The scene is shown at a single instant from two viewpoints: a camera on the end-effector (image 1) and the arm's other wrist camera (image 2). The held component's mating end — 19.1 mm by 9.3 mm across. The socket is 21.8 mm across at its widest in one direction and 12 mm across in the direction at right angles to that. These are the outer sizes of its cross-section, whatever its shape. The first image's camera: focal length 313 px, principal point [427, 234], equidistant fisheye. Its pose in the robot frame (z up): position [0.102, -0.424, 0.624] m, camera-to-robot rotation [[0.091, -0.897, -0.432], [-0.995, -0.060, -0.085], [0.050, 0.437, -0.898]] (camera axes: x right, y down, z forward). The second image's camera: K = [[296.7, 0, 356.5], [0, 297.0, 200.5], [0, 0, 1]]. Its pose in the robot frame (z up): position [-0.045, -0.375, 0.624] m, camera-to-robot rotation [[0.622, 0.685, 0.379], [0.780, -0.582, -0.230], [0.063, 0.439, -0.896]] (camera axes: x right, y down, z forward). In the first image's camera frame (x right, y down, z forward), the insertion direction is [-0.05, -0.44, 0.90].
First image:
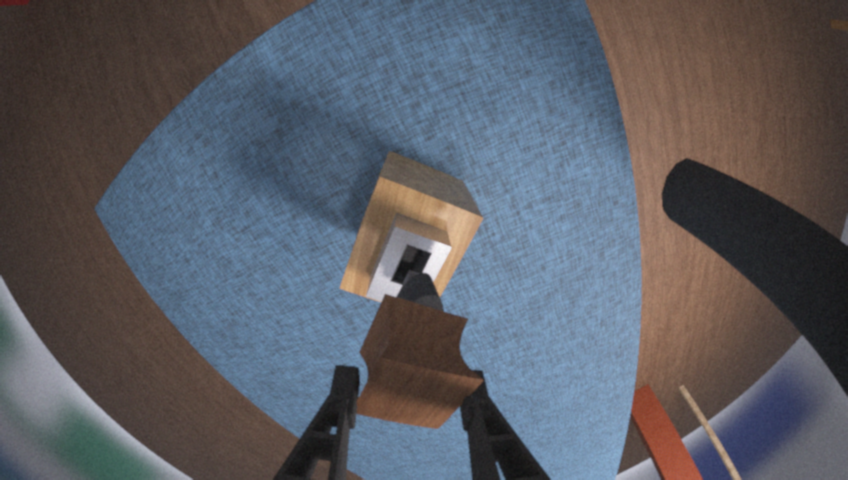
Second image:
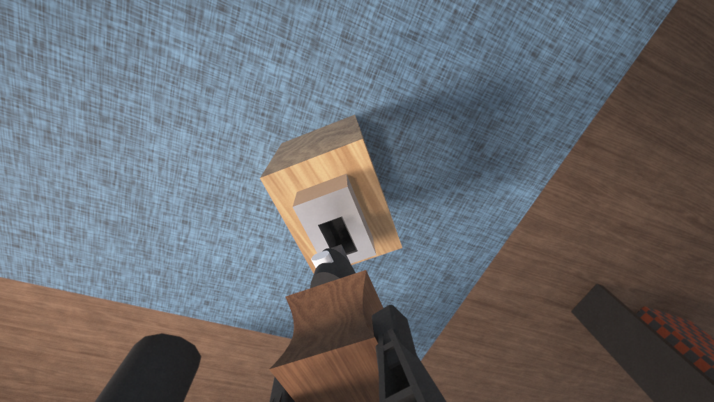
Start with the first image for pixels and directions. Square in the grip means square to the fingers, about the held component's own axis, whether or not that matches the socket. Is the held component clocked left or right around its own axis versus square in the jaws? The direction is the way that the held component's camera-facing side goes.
Right
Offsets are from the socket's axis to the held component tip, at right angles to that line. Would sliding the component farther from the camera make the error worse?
No
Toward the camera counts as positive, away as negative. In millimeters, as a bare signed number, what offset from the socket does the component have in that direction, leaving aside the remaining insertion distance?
1.1
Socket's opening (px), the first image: [410, 267]
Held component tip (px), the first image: [410, 280]
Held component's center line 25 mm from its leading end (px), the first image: [410, 316]
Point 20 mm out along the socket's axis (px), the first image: [410, 291]
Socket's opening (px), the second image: [338, 238]
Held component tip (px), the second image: [340, 254]
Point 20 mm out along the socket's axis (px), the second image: [338, 262]
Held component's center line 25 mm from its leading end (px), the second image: [340, 291]
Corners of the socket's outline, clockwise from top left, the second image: [319, 225], [341, 217], [356, 250], [335, 257]
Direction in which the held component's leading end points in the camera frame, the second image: [-0.06, -0.44, 0.90]
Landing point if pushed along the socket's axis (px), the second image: [340, 239]
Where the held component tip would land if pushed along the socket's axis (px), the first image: [410, 265]
